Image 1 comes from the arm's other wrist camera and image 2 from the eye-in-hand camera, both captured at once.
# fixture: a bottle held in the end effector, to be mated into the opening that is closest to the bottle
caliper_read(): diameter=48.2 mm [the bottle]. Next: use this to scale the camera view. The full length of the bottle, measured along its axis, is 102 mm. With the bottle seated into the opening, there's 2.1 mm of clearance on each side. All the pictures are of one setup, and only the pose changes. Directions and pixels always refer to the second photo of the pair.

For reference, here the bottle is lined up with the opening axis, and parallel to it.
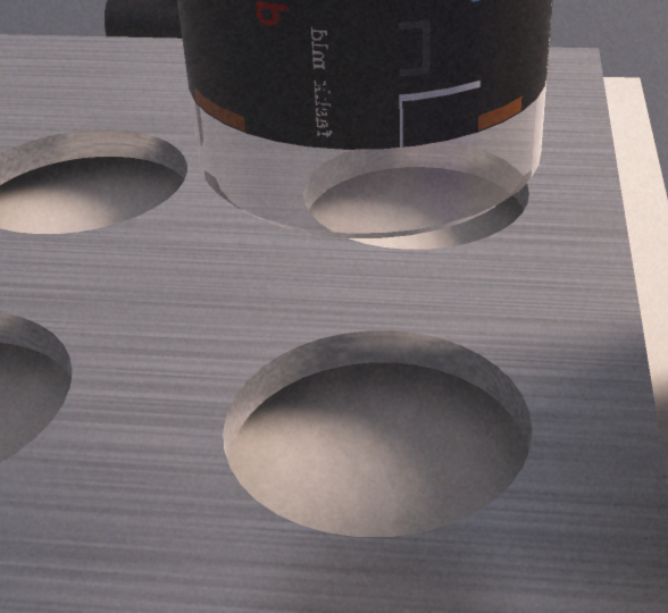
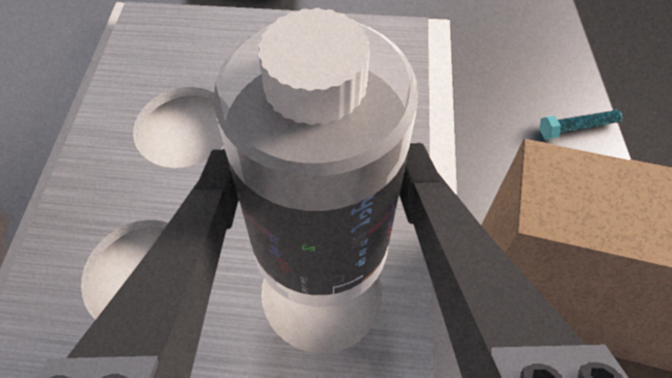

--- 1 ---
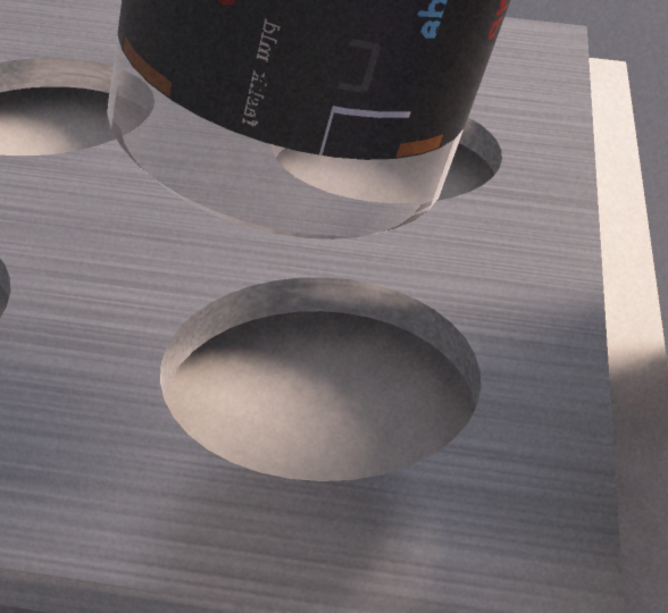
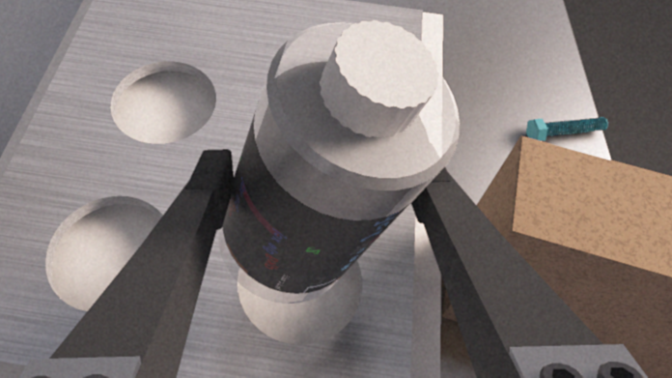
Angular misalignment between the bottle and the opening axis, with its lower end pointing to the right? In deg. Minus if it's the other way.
-12
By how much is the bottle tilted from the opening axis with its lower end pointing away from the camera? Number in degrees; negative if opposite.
1
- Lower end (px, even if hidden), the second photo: [283, 238]
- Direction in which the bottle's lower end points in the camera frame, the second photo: [-0.25, 0.53, 0.81]
